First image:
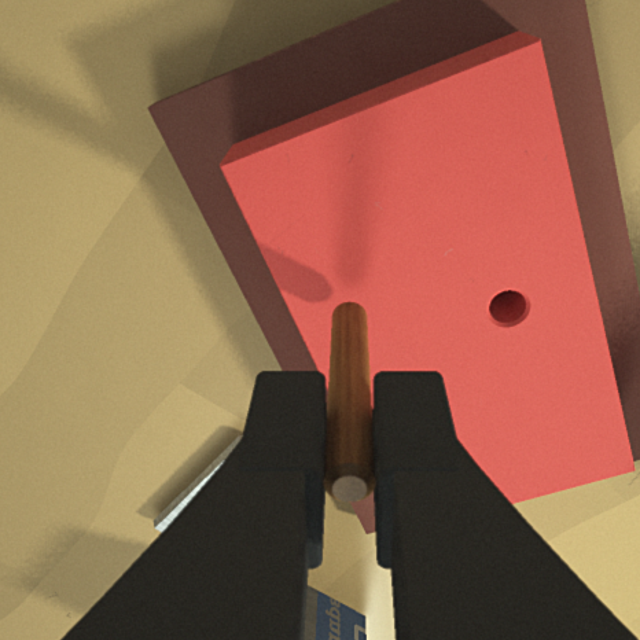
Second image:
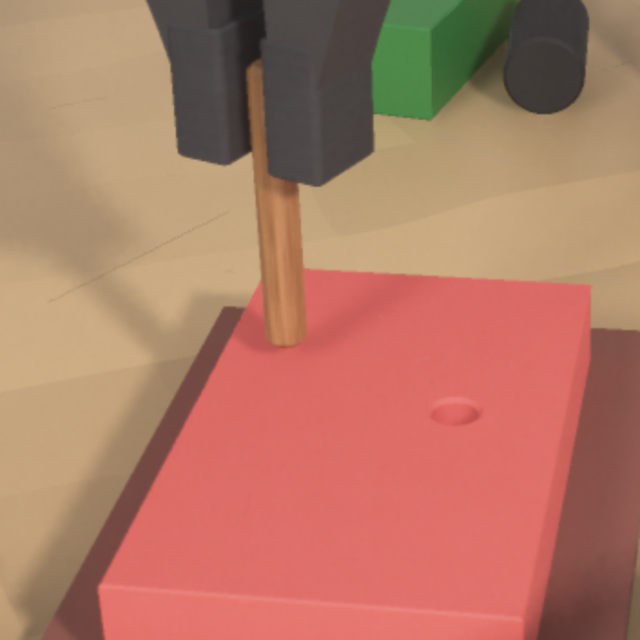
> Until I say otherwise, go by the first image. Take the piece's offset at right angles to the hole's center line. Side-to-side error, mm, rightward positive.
-31.8 mm
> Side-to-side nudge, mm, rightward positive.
31.8 mm
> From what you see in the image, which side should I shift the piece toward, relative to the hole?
The right
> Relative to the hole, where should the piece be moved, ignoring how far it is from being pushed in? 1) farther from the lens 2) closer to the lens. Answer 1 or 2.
1
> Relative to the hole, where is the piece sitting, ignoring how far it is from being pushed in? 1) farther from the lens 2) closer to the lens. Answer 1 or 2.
2
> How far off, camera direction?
9.2 mm too close to the camera.
